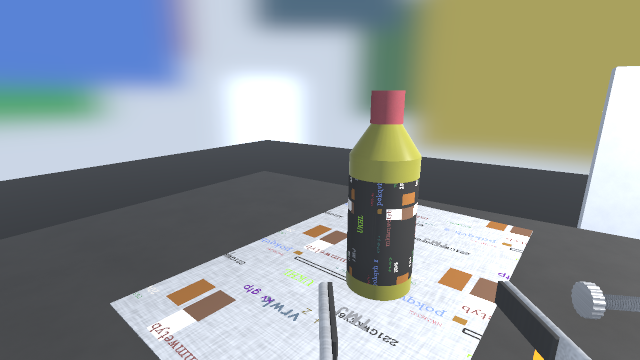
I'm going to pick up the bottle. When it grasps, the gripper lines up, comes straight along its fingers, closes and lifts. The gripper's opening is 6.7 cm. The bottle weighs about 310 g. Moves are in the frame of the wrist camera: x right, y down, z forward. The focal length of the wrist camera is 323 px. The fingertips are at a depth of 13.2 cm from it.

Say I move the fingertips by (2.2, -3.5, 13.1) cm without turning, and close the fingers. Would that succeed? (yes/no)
no
